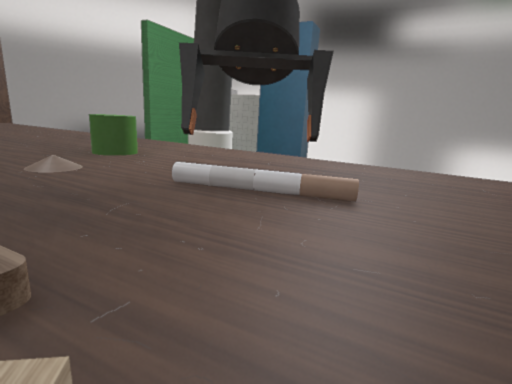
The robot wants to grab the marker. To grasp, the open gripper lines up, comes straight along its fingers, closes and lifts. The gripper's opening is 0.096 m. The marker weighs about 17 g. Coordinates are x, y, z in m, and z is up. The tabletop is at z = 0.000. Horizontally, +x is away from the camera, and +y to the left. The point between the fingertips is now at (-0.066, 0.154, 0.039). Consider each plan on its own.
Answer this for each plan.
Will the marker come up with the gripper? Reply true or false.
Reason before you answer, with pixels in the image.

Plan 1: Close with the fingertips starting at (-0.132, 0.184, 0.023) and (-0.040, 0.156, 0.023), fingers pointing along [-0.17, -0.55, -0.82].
Open fingertips: (198, 166) and (247, 151)
Their height above the table: 0.023 m
Way in: clear.
Between the pads: nothing. They close 0.005 m short of it.
Answer: false

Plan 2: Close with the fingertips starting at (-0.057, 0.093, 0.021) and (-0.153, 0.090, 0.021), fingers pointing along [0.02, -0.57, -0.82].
Open fingertips: (318, 160) and (357, 186)
Their height above the table: 0.021 m
Way in: clear.
Between the pads: nothing. They close 0.002 m short of it.
Answer: false

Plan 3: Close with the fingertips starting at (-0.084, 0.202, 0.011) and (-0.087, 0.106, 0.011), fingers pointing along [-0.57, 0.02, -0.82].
Open fingertips: (186, 169) and (307, 177)
Their height above the table: 0.011 m
Way in: a finger hits the marker at (180, 162).
Answer: false
